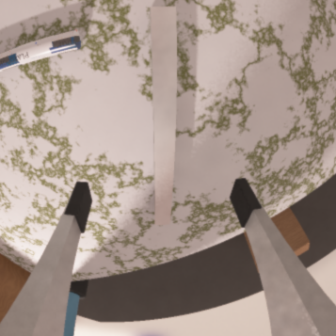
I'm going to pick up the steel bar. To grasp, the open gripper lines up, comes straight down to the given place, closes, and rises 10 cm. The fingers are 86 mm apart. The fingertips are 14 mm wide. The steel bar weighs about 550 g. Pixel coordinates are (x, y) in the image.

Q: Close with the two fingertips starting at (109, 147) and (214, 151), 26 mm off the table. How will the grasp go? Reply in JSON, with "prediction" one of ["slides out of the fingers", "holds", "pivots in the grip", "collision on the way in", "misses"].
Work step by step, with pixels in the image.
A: Way in: clear.
Between the pads: nothing. They close 7 mm short of it.
Answer: {"prediction": "misses"}
